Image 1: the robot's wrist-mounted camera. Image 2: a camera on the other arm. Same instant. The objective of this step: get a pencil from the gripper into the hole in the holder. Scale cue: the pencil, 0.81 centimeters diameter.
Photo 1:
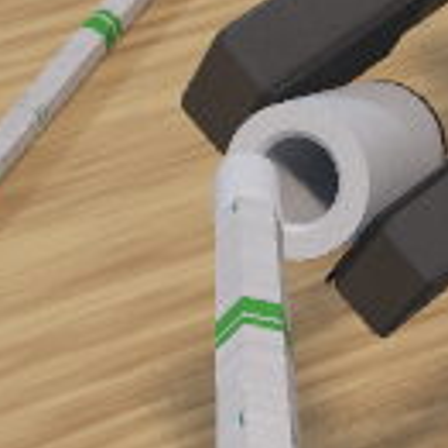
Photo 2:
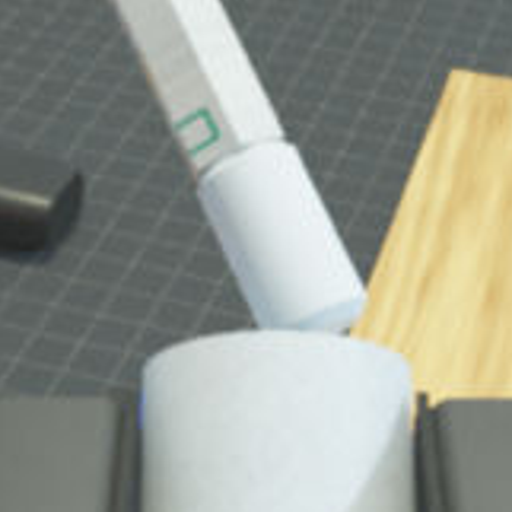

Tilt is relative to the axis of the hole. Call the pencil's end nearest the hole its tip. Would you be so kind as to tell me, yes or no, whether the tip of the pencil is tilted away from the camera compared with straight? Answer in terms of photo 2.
Yes
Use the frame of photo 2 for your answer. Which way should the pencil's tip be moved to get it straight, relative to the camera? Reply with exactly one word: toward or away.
toward
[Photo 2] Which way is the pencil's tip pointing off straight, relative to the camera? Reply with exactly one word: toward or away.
away
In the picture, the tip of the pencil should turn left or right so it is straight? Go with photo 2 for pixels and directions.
left
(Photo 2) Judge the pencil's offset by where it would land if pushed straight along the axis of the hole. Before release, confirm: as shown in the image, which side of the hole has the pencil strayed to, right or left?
Right
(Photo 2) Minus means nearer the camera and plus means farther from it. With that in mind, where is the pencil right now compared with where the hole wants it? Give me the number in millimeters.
+3 mm
